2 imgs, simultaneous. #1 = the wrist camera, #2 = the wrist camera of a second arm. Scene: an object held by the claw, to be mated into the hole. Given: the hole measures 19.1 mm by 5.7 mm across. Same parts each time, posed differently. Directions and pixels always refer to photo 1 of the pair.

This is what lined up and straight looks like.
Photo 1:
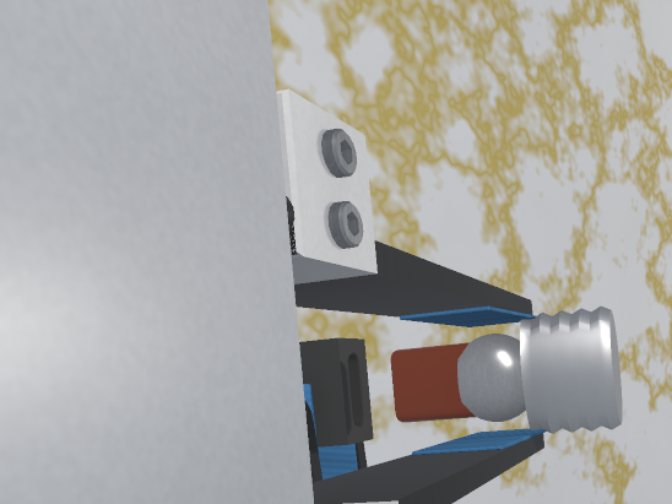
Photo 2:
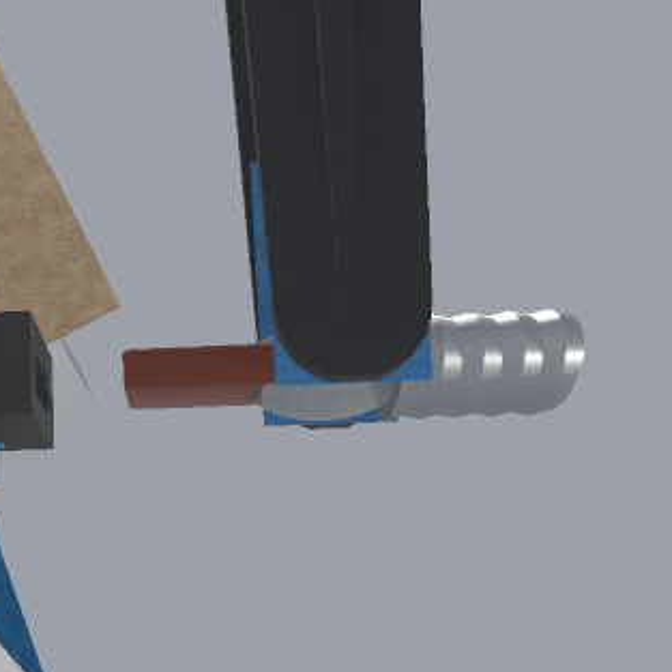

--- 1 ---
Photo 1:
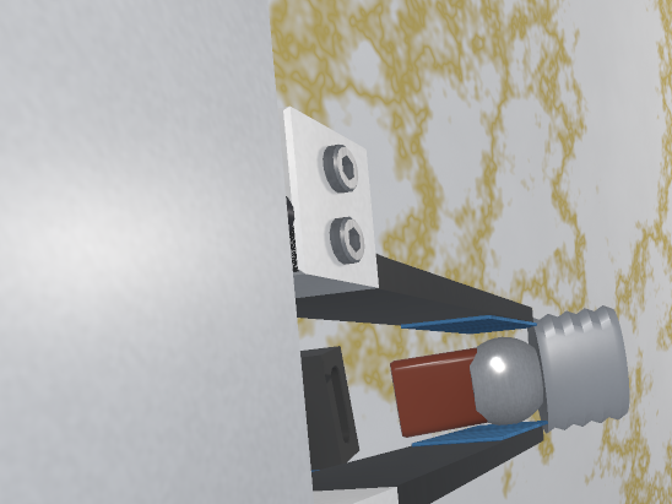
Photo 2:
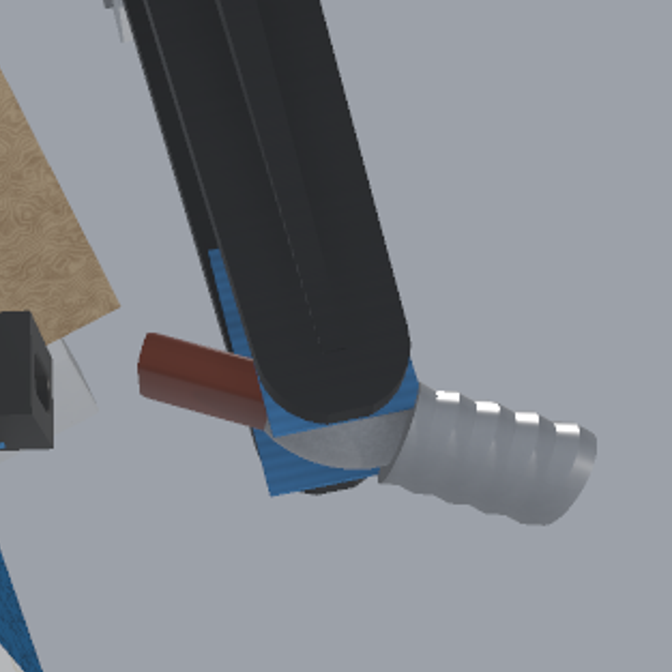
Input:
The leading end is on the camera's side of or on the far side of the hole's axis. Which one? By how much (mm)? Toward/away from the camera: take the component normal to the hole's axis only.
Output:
2.1 mm to the camera's side
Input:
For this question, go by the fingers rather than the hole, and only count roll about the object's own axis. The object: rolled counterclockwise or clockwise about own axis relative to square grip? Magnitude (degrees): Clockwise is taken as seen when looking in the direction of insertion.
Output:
6.1° counterclockwise
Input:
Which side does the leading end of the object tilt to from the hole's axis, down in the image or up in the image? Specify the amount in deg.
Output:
3.1° down
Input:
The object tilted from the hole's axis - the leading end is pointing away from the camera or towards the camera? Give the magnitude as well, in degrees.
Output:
18.0° towards
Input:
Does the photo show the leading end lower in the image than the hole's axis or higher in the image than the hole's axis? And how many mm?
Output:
0.4 mm lower
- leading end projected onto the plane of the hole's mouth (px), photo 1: (338, 407)
